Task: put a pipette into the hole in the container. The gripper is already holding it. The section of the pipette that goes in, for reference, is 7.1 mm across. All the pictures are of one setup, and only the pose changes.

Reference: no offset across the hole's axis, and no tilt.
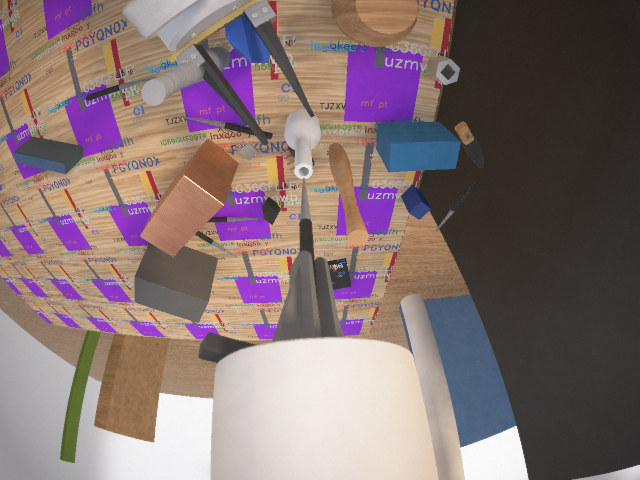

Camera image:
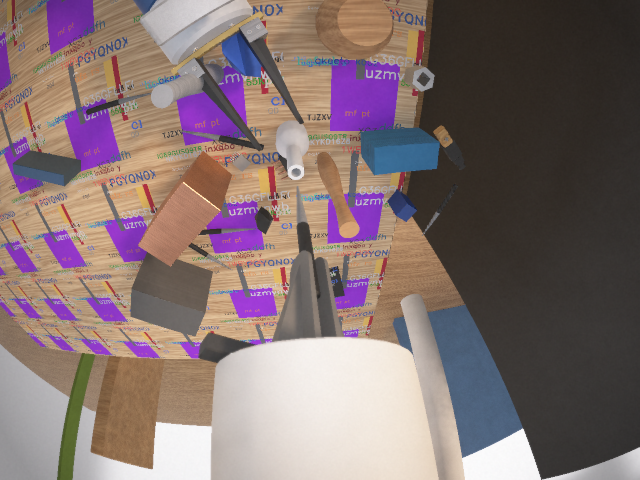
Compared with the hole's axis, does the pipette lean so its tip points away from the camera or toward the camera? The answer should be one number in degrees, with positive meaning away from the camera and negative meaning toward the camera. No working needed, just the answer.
0
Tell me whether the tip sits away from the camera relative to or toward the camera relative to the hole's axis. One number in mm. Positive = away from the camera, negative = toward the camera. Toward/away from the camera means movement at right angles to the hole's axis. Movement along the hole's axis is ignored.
-0.2
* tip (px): (297, 186)

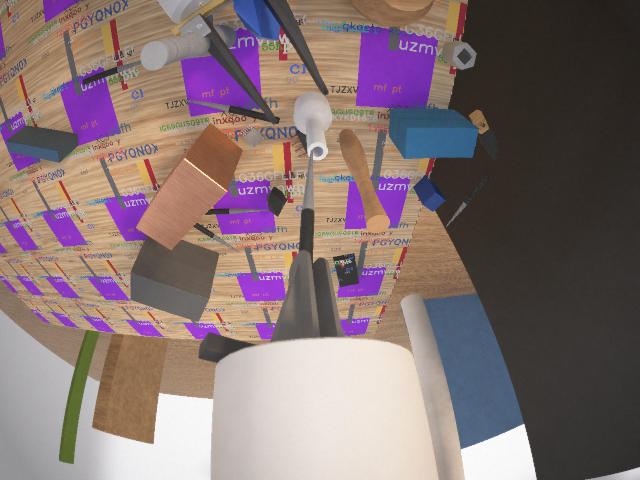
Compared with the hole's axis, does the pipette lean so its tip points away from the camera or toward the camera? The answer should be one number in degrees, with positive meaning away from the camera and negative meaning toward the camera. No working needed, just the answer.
-17
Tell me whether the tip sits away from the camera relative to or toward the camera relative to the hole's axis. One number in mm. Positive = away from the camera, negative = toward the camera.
-3.0
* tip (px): (311, 150)

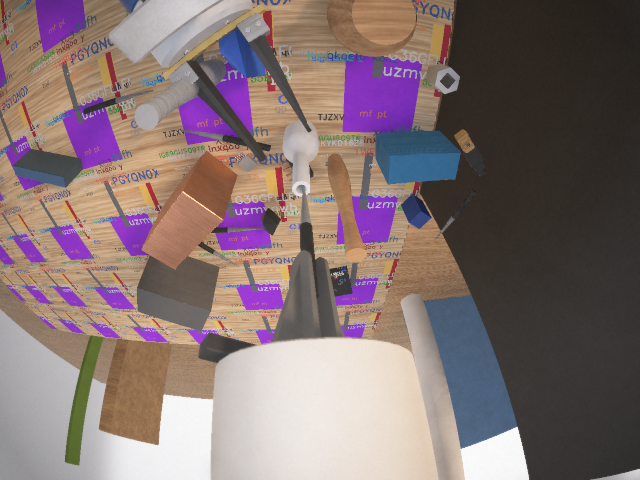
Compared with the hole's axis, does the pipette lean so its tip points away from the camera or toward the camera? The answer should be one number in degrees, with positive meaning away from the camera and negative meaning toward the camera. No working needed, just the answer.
5
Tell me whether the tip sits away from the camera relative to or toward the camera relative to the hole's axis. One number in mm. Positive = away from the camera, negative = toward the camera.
-2.8
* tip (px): (303, 187)

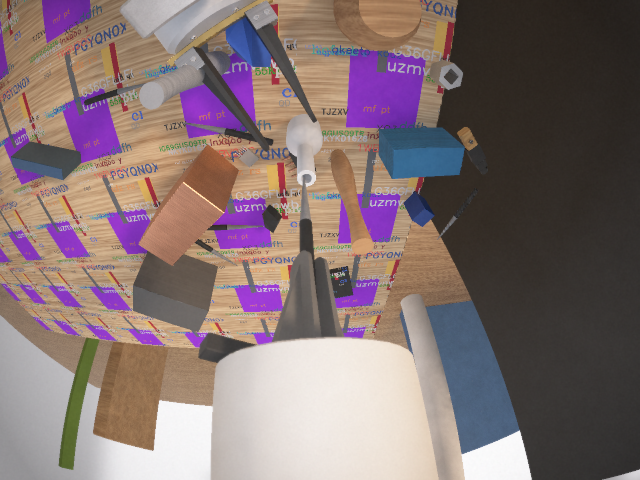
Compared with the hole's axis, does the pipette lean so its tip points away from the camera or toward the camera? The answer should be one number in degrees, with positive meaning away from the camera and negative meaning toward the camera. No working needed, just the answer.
-2
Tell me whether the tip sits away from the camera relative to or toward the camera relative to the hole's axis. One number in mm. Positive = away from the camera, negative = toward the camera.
-1.2
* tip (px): (303, 178)

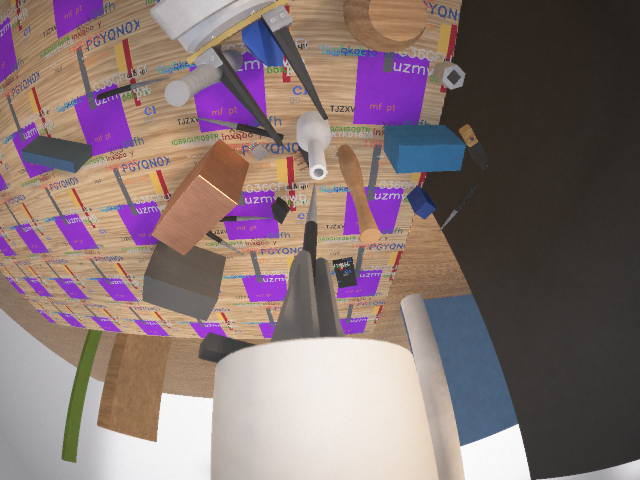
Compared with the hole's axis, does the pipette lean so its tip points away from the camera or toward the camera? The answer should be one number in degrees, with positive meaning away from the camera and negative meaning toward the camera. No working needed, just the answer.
4
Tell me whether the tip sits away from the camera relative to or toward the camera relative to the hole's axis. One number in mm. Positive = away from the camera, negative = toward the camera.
-0.5
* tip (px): (314, 183)

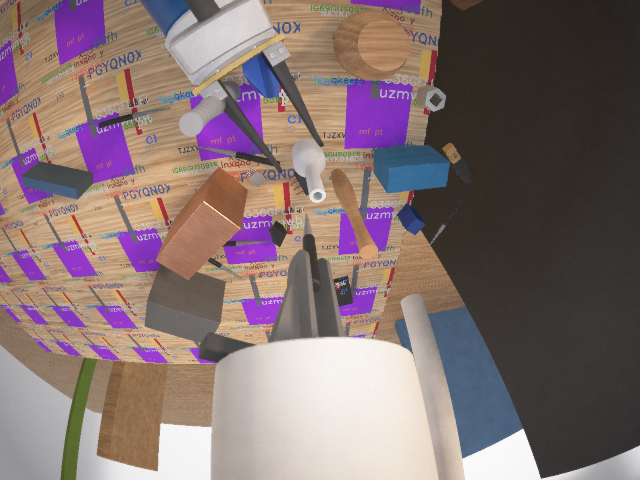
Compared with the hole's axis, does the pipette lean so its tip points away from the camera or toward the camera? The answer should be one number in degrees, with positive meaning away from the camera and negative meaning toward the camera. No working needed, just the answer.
17
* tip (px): (306, 214)

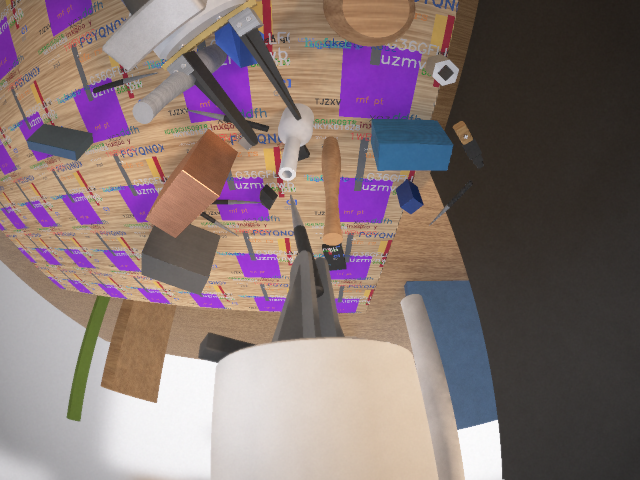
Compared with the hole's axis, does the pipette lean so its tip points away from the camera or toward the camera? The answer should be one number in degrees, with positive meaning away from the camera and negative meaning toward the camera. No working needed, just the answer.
19
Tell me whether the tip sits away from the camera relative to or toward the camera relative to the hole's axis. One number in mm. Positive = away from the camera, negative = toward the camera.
1.1
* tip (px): (290, 195)
